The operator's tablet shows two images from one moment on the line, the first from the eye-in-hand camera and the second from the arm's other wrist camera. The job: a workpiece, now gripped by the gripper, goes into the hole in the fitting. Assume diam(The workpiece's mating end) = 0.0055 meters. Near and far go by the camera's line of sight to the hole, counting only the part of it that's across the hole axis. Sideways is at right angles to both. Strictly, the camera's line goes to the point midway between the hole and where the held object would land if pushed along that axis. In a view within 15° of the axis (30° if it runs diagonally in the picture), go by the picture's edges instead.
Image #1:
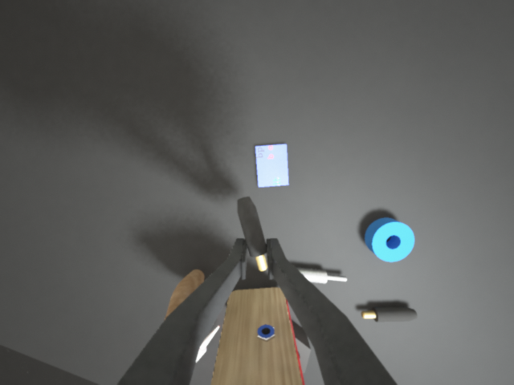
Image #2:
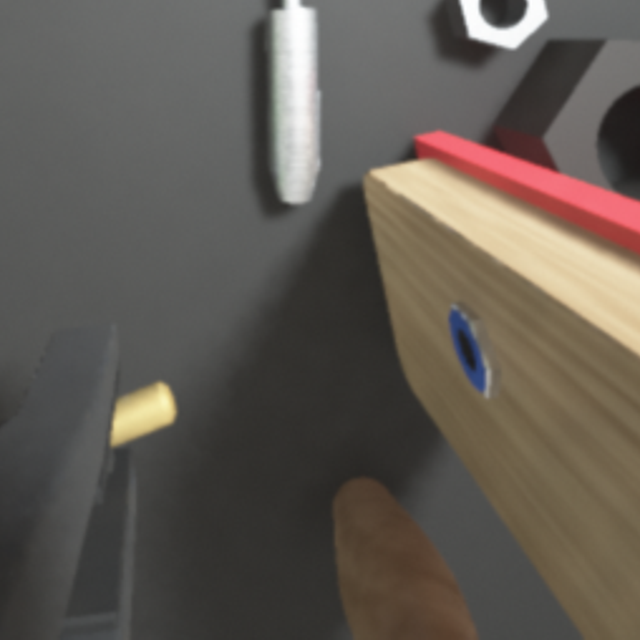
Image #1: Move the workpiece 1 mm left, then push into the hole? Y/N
No. Tilt the workpiece's tail end 10° right, pivoting on its leading end. Then make that move, and guide it straight in.
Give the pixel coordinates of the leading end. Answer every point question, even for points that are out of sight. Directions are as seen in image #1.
(263, 269)
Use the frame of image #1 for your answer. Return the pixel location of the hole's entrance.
(265, 331)
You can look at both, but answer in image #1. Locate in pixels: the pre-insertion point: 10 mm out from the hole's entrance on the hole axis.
(264, 317)
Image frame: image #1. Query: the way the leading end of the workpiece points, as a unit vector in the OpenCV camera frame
[0.26, 0.95, 0.15]
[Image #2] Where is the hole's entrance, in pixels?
(466, 349)
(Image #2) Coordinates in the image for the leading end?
(170, 399)
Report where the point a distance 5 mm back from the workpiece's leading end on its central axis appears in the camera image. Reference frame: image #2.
(138, 413)
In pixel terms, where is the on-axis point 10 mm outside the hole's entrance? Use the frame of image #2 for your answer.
(397, 364)
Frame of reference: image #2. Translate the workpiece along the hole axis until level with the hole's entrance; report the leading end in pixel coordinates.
(464, 338)
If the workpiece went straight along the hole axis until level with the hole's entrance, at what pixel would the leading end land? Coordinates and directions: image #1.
(268, 330)
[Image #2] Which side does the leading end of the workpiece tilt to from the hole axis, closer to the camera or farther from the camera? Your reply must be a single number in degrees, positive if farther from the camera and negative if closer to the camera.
-5
